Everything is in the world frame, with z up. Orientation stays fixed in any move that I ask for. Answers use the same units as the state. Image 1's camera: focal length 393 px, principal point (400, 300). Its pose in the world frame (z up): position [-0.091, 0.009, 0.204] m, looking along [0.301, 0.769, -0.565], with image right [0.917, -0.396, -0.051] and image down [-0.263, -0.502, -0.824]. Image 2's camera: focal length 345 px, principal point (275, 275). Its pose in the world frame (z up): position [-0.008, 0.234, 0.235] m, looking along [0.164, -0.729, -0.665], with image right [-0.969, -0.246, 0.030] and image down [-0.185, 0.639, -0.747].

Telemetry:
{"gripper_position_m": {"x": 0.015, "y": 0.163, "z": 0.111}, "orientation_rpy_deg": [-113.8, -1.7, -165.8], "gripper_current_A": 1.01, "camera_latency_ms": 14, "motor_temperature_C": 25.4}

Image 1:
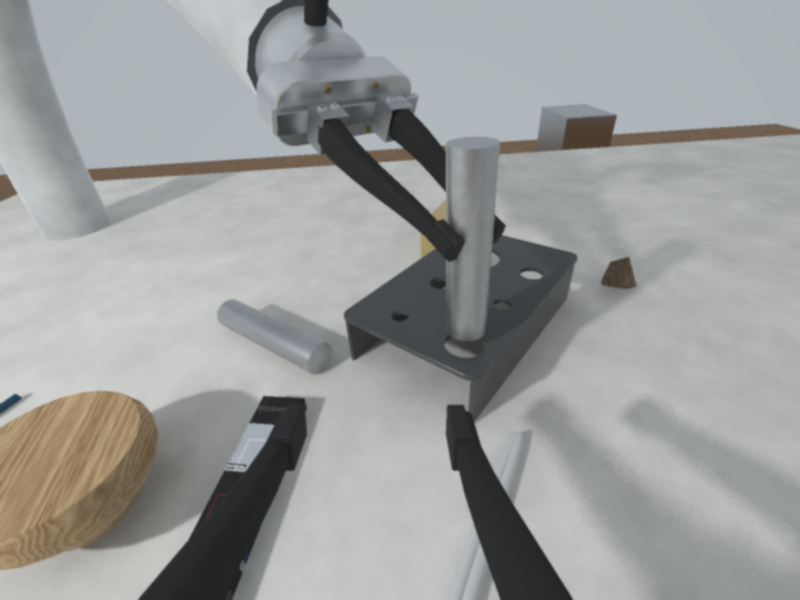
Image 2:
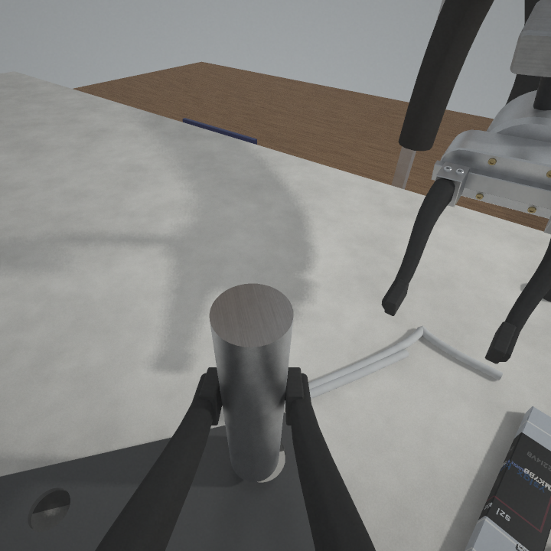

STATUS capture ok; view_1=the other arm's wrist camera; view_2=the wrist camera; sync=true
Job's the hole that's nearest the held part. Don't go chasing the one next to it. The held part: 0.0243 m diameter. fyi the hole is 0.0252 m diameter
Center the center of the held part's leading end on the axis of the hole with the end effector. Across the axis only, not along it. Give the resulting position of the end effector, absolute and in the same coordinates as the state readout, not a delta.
{"x": 0.012, "y": 0.159, "z": 0.111}
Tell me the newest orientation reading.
[-113.8, -1.7, -165.8]
